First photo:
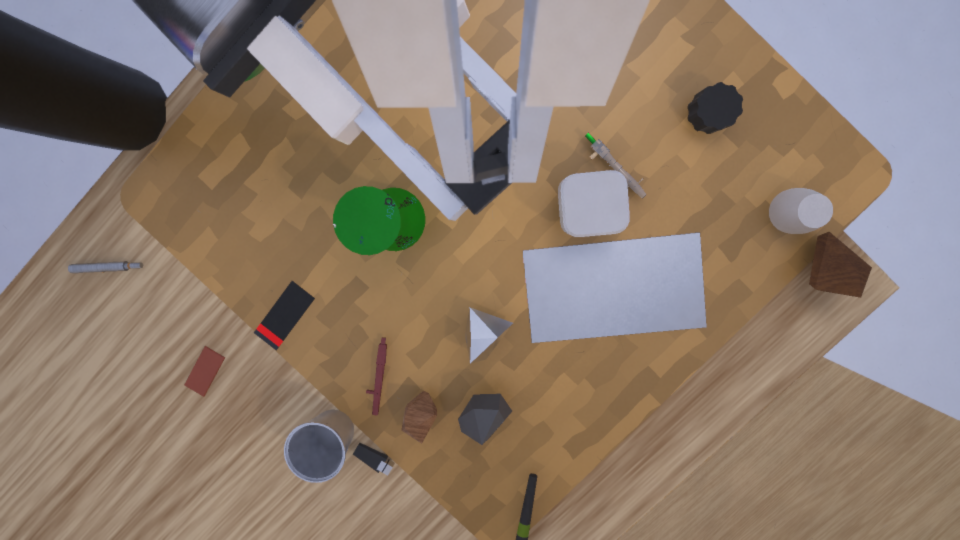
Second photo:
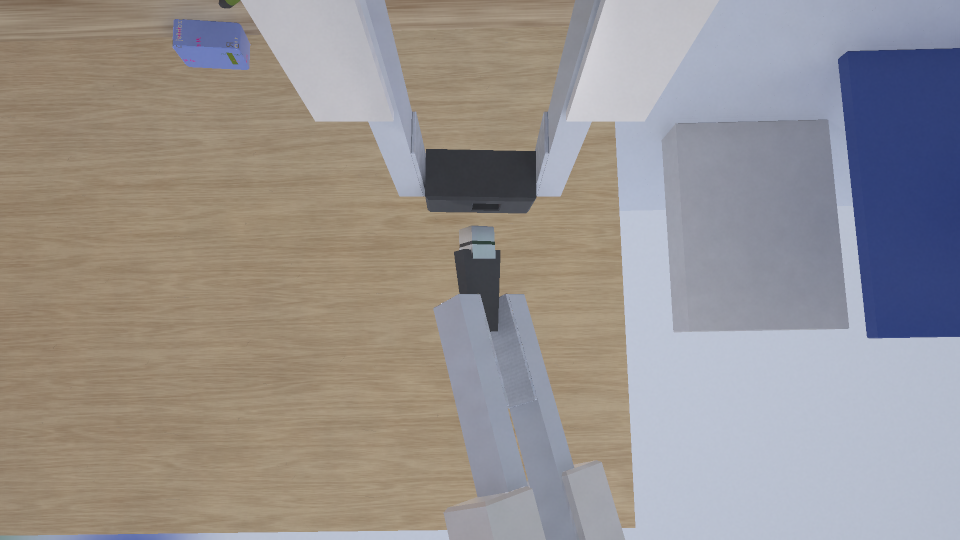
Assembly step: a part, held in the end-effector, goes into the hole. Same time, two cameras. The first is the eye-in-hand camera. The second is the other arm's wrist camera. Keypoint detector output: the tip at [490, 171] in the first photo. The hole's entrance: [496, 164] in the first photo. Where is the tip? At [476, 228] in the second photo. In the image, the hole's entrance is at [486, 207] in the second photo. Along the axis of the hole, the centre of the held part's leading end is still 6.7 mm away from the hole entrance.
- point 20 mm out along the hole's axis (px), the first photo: [492, 159]
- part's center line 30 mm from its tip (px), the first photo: [490, 163]
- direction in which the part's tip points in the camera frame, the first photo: [0.02, -0.10, 0.99]
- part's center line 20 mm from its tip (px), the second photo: [479, 289]
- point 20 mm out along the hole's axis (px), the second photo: [485, 268]
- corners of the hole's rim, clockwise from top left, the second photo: [473, 203], [500, 204], [498, 210], [472, 210]
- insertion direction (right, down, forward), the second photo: [0.00, -0.99, 0.13]
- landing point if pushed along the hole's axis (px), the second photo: [476, 208]
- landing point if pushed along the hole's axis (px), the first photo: [492, 172]
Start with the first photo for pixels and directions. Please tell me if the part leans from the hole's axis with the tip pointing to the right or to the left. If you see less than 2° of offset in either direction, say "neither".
left
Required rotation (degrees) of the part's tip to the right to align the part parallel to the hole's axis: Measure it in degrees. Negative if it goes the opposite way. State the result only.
+4
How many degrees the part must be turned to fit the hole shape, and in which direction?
28° counterclockwise
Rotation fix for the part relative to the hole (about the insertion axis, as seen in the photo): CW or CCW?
CCW
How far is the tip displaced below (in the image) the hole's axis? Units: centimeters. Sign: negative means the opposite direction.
+0.30
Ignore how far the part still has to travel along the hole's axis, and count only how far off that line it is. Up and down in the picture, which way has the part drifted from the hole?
Down
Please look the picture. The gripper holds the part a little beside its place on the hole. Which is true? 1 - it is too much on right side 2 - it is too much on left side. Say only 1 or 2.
2
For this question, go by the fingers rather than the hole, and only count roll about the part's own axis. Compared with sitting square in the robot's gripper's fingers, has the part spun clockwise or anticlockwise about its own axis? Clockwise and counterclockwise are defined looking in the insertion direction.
anticlockwise
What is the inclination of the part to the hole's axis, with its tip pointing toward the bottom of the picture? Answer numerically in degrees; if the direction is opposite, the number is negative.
+1
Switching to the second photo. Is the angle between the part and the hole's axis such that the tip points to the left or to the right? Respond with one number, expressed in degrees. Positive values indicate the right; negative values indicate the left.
-3
